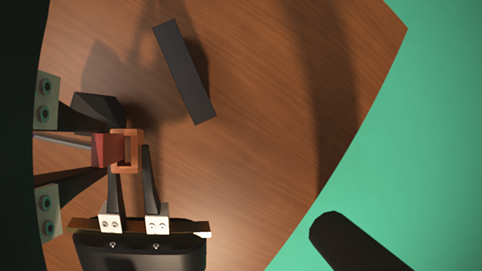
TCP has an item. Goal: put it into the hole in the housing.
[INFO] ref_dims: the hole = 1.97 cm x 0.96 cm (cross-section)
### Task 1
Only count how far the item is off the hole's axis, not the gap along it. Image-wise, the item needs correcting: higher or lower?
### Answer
Lower

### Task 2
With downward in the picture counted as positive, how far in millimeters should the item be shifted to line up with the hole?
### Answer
+3.0 mm

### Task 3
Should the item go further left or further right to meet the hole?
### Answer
right

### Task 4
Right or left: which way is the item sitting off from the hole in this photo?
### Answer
left

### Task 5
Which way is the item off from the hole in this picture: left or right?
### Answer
left
